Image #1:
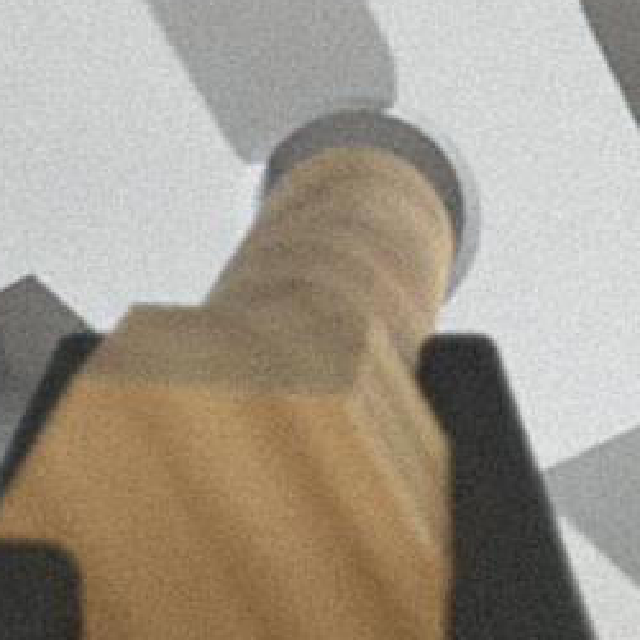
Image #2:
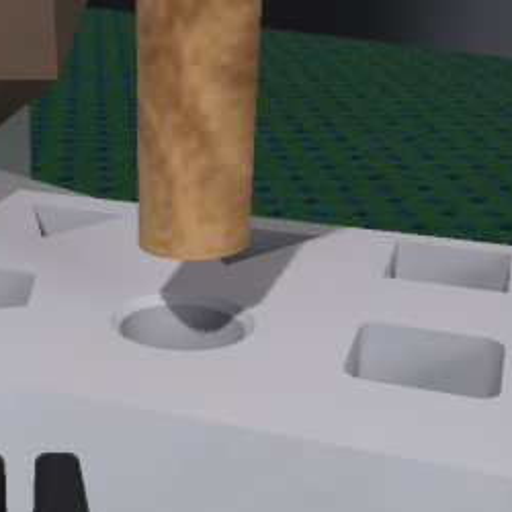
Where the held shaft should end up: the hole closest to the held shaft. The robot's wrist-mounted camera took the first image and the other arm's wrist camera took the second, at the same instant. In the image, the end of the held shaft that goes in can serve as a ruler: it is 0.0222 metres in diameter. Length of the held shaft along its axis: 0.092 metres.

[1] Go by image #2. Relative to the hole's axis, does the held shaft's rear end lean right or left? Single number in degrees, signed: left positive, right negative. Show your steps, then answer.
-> Tip at [193, 242]
30 mm back along its center line: [196, 83]
If it were straight, that would be at [204, 84]
The difference has a component of 7.7 px left
At about 5.43 px/mm, that's 7.7 / 5.43 = 1.4 mm
Its rear end leans asin(1.4 / 30) = 3° that way, so its tip points right
=> 3
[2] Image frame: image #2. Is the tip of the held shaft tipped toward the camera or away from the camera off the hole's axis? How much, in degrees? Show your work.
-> If it were straight, the held shaft would be seen about 71° from end-on
It's seen about 73° from end-on
Its rear end leans 73 - 71 = 2° away from the camera, so its tip points toward the camera
=> 2 degrees toward
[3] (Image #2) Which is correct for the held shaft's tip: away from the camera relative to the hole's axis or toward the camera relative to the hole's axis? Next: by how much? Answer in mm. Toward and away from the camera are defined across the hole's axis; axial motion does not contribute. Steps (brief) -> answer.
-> Image #2: tip at [193, 242], hole at [182, 319]
Image #1: tip at [354, 242], hole at [357, 220]
Let g be the gap along the axis, d the offset away from image #2's camera, and s the offset to the right in image #2
s ≈ 1.2 mm
In image #2 it looks 15.4 mm out along the axis: 0.92 g + 0.39 d = 15.4
In image #1 it looks 0.0 mm across the axis (right is positive): -0.79 d + 0.61 s = 0.0
Solving: g = 16.3 mm, d = 0.9 mm
=> 0.9 mm away
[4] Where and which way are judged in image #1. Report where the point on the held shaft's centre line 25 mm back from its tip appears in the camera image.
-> [329, 306]
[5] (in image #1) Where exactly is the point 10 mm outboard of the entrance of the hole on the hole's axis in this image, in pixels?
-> [354, 240]
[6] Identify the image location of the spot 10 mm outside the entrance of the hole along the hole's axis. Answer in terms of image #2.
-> [185, 274]
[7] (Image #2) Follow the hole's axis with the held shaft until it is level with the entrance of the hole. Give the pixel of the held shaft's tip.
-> [187, 318]
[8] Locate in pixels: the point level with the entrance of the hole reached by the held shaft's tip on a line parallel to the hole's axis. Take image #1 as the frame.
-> [360, 208]
